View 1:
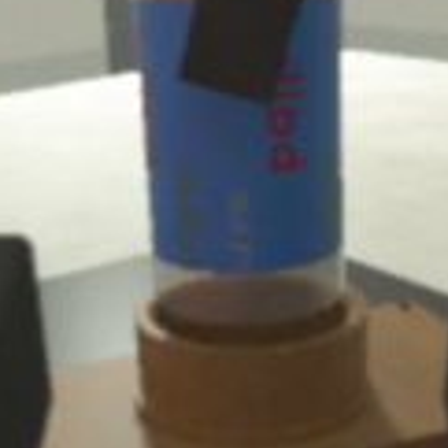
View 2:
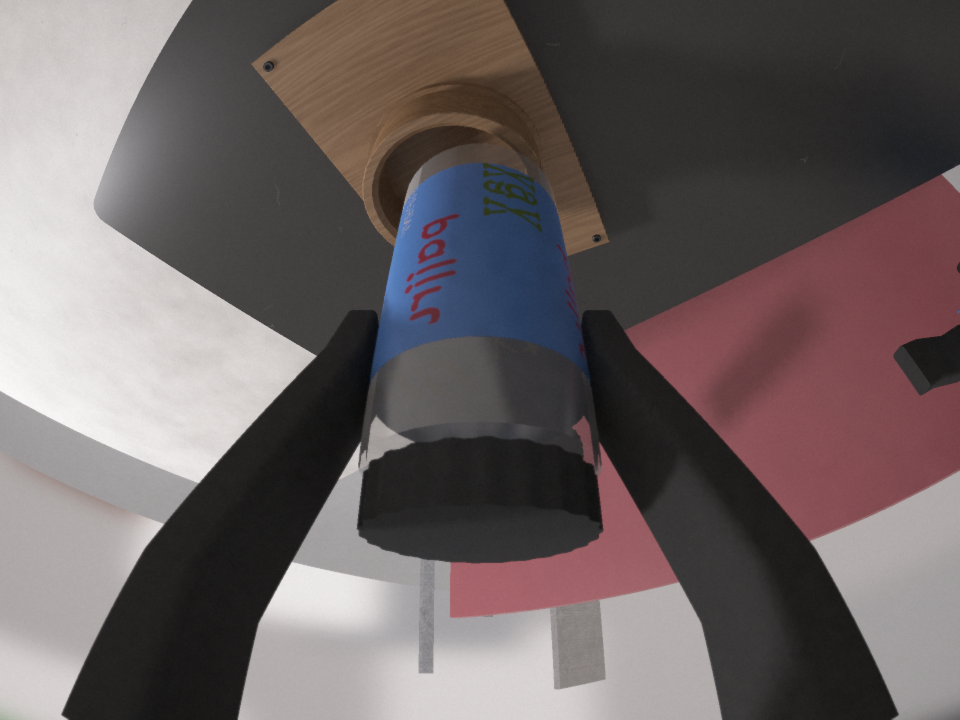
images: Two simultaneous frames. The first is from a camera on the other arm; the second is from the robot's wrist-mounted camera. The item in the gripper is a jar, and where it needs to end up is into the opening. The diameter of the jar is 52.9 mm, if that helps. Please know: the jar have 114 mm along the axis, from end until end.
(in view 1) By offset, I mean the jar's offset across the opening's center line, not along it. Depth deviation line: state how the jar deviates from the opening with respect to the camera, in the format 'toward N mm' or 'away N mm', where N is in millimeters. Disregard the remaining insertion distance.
toward 9.5 mm
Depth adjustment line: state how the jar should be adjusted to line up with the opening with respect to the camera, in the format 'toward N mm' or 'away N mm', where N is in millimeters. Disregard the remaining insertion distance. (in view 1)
away 9.5 mm
